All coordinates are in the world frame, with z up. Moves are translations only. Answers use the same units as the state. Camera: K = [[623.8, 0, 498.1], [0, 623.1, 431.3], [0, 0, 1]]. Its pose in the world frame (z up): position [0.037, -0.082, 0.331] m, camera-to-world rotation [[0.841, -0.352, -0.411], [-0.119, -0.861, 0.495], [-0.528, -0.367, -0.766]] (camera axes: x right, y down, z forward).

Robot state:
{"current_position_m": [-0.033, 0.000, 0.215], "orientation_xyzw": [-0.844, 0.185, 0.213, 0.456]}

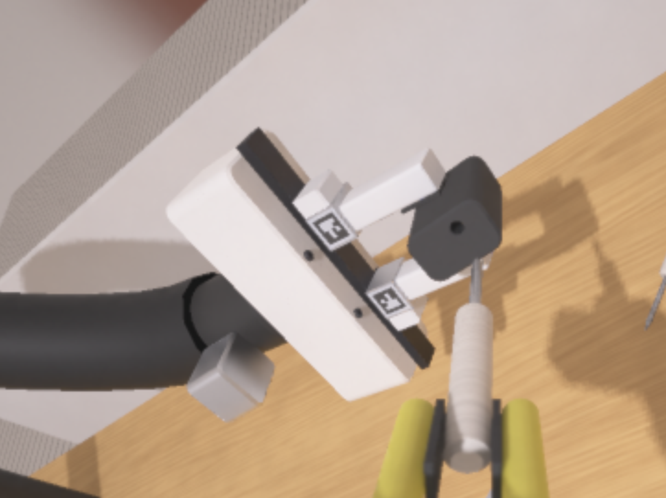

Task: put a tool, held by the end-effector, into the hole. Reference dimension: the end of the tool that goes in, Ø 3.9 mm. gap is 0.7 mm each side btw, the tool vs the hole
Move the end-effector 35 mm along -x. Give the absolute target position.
[-0.068, 0.000, 0.215]
